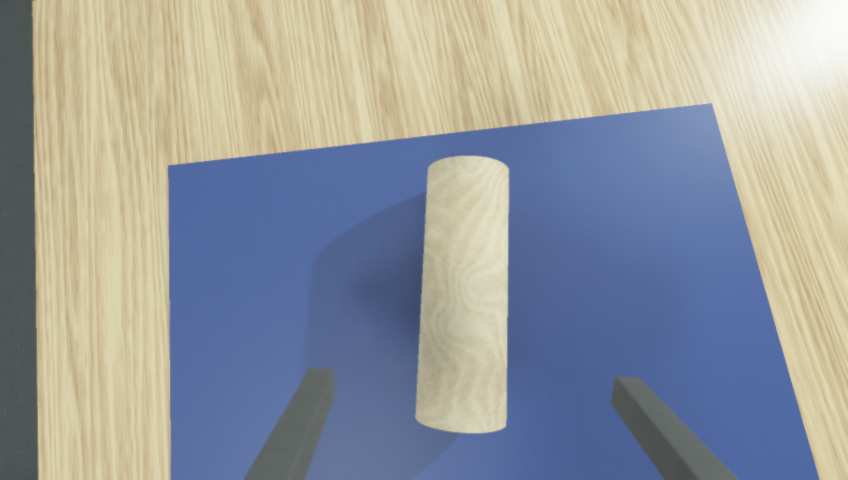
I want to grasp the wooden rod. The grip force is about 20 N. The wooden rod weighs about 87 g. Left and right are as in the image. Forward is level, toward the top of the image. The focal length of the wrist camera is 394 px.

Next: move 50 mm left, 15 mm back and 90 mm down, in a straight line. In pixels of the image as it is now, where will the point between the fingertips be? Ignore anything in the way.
(357, 385)

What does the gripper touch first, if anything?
The wooden rod
